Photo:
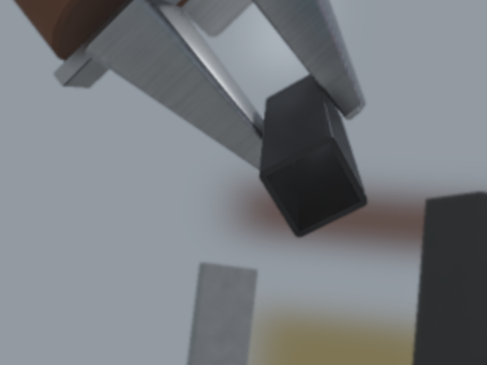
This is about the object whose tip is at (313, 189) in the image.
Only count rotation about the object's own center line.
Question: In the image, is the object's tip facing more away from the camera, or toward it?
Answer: Toward
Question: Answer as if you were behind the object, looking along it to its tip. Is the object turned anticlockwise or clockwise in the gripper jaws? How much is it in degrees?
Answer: 11° anticlockwise
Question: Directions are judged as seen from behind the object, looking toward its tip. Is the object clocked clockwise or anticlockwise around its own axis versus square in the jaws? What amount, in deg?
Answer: 11° anticlockwise
